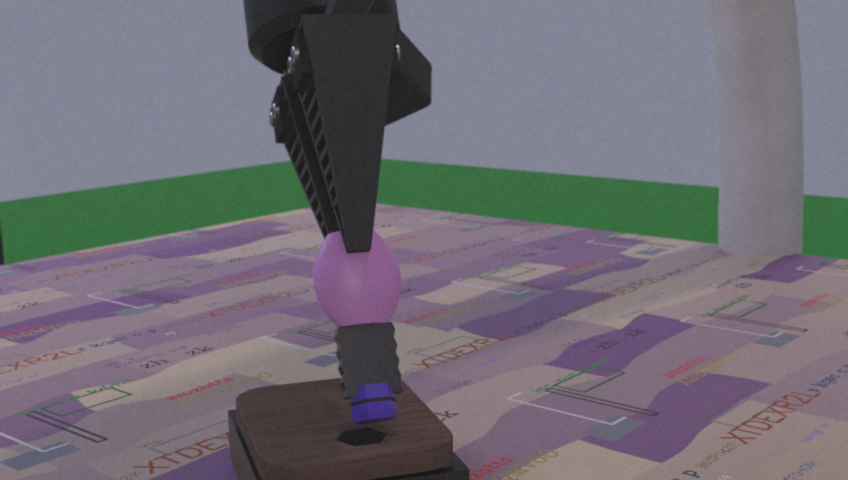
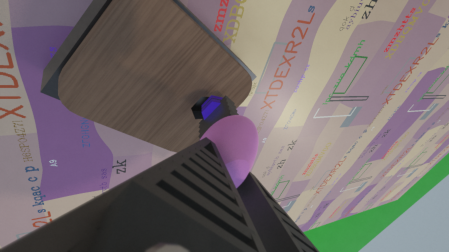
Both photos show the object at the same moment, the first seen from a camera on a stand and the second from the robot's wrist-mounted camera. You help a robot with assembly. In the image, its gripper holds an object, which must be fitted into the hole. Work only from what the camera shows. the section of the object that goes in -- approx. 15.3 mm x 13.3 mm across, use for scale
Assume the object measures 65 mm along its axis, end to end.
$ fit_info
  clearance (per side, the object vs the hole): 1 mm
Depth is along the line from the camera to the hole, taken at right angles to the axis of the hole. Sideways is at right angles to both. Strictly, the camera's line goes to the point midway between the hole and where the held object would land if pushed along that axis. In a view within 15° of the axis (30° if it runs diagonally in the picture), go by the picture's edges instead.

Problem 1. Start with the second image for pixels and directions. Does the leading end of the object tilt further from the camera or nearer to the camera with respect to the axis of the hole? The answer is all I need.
further

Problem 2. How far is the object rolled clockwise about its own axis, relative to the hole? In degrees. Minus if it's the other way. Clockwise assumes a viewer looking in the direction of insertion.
0

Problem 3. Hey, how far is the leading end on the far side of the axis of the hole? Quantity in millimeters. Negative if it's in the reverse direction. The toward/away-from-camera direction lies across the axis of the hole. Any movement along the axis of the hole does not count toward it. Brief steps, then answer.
The second image: leading end at [215, 107], hole at [205, 108]
The first image: leading end at [375, 420], hole at [361, 436]
Let g be the gap along the axis, d the offset away from the second image's camera, and s the offset to the right in the second image
s ≈ 4.8 mm
In the second image it looks 2.5 mm out along the axis: 0.68 g + 0.73 d - 0.02 s = 2.5
In the first image it looks 5.1 mm out along the axis: 0.93 g - 0.35 d - 0.04 s = 5.1
Solving: g = 5.2 mm, d = -1.3 mm
Answer: -1.3

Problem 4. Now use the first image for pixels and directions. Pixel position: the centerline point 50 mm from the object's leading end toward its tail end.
[357, 276]

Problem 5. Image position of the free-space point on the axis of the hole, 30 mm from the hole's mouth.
[359, 350]

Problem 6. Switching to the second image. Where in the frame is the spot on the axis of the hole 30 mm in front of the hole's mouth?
[227, 145]

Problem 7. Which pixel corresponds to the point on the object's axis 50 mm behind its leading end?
[222, 154]

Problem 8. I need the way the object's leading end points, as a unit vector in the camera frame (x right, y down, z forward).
[-0.08, -0.40, 0.91]

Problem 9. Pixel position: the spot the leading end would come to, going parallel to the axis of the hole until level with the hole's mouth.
[212, 102]

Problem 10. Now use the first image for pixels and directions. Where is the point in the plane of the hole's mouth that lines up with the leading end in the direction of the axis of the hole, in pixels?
[376, 435]

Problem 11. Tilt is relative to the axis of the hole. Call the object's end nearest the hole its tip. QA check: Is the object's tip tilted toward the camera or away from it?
The tip is tilted 26° toward the camera.

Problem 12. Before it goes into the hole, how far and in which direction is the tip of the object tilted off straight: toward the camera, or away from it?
26° toward the camera
